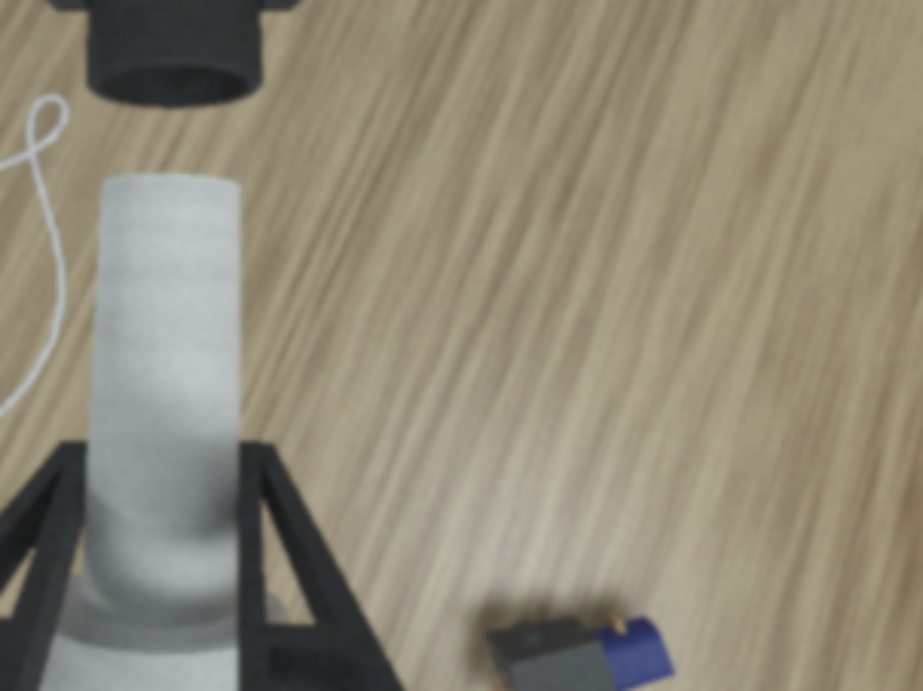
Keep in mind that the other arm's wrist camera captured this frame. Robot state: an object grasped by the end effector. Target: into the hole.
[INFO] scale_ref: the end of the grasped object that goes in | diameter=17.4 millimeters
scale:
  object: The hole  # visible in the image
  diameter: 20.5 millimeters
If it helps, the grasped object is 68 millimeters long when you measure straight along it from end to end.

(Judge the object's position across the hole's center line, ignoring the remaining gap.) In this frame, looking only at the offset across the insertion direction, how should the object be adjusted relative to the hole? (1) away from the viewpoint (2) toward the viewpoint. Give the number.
1
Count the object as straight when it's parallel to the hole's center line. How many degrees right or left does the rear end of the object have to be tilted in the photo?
2° right.
